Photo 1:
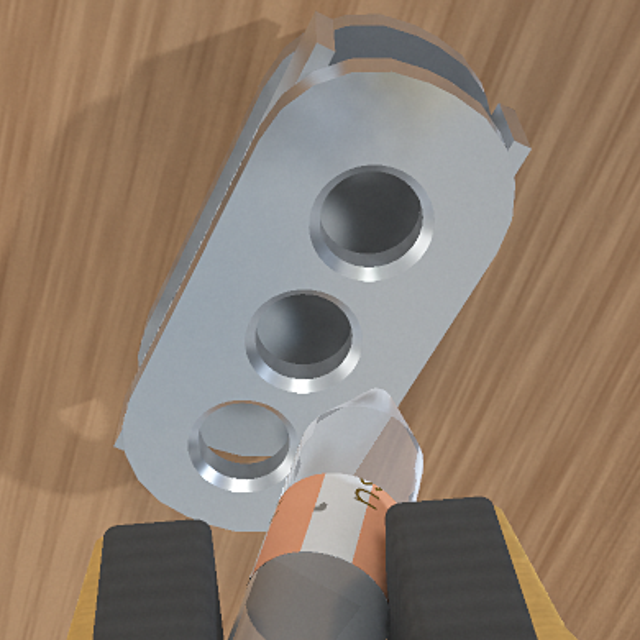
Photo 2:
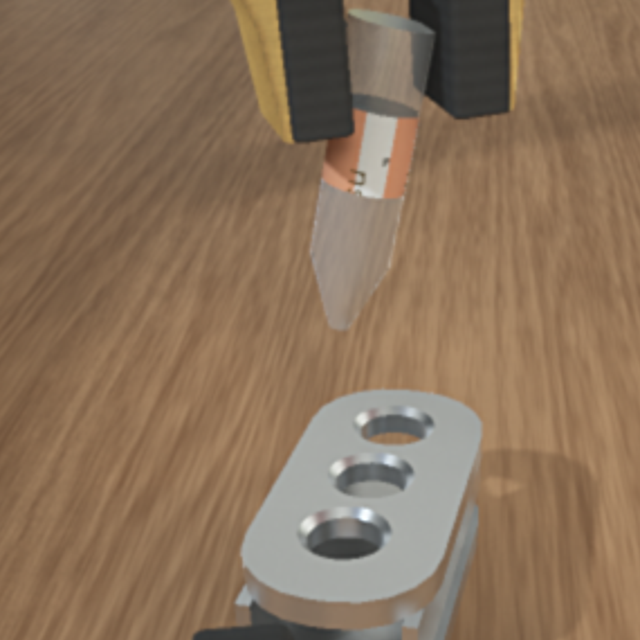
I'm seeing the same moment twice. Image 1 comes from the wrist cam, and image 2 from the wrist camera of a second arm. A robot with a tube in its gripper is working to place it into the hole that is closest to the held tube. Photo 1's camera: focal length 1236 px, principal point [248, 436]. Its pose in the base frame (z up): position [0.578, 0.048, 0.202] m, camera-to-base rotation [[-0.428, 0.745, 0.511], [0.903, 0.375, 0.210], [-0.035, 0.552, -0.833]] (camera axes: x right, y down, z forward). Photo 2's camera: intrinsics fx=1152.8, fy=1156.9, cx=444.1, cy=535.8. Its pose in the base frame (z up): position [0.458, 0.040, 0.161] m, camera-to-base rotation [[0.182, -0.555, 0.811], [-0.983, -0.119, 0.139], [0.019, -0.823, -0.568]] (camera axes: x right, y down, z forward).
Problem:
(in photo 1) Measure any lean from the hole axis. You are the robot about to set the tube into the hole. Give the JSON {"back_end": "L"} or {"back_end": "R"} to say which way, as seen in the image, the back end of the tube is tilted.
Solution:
{"back_end": "L"}
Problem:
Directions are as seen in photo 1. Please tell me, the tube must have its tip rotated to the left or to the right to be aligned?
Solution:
To the left.
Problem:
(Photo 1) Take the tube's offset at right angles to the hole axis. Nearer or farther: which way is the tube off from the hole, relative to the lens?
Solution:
Farther
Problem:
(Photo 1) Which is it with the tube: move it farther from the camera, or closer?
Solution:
Move it closer to the camera, 5 mm.
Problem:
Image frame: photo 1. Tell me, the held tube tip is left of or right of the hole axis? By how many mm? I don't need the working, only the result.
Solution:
2 mm left
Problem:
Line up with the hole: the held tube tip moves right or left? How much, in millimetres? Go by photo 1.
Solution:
2 mm right
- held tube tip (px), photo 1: [377, 400]
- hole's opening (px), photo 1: [371, 224]
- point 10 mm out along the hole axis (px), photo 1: [374, 253]
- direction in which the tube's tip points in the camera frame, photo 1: [0.23, -0.54, 0.81]
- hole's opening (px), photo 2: [344, 532]
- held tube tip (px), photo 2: [338, 326]
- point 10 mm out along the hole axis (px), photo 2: [343, 490]
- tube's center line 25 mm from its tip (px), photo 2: [362, 190]
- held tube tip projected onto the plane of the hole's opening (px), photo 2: [345, 518]
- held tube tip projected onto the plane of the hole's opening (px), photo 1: [363, 254]
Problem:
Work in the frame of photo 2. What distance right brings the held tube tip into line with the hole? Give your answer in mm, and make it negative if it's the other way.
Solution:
0
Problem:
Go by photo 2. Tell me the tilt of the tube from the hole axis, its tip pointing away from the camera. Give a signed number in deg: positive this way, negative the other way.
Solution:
-2
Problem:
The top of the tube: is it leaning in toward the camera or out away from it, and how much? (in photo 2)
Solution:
Out away from the camera, 2 degrees
